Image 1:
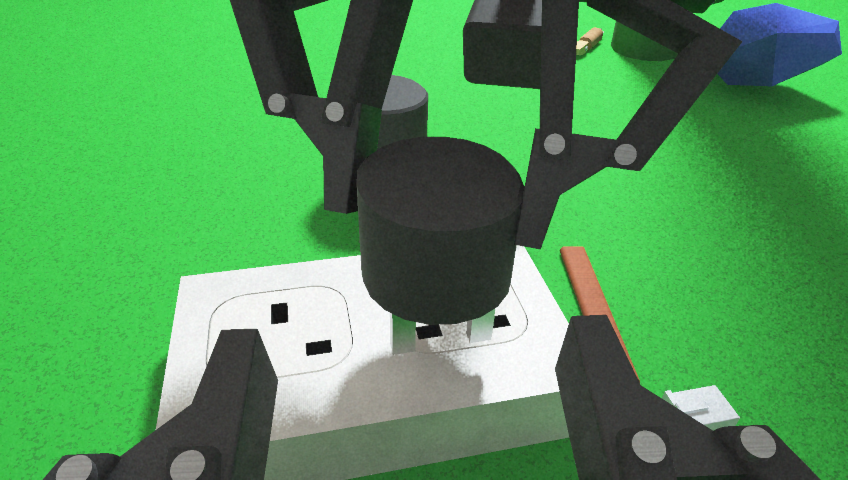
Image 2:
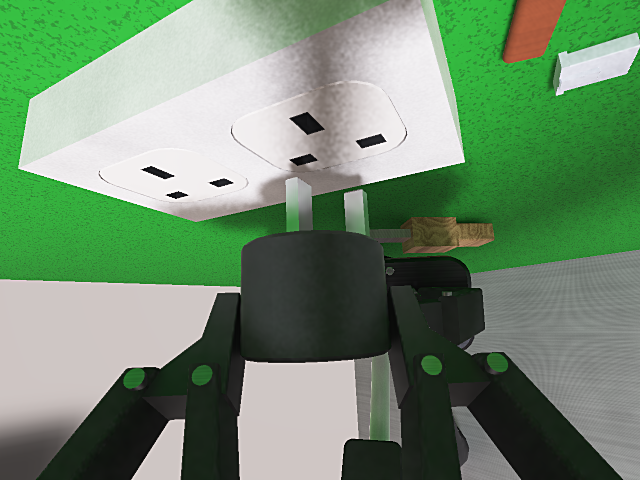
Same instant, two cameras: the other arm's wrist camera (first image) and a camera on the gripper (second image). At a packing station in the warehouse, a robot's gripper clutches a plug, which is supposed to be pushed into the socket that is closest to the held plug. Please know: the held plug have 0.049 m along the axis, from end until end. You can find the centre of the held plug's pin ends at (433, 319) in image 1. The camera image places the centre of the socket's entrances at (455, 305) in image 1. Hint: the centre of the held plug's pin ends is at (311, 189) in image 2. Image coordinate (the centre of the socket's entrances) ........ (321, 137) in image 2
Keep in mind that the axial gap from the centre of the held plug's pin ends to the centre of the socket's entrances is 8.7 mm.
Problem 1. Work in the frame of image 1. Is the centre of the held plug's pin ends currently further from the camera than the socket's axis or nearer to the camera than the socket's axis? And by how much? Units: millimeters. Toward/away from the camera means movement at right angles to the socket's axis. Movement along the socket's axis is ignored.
nearer, 16 mm

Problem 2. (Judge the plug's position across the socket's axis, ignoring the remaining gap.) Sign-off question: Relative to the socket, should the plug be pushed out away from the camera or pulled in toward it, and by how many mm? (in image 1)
Out away from the camera, 16 mm

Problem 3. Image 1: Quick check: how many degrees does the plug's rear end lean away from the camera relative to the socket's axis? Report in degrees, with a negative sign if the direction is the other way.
0

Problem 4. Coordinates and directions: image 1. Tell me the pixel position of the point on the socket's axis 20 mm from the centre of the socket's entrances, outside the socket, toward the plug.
(459, 257)

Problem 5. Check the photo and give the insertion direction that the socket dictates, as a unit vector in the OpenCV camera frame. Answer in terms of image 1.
[-0.02, 0.80, 0.60]

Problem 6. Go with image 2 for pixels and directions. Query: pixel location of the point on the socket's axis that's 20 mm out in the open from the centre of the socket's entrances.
(324, 206)

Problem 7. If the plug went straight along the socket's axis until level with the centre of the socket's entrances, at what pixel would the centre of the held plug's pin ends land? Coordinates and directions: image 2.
(310, 164)

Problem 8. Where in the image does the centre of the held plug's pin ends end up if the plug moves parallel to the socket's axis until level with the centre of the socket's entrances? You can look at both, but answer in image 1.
(432, 340)
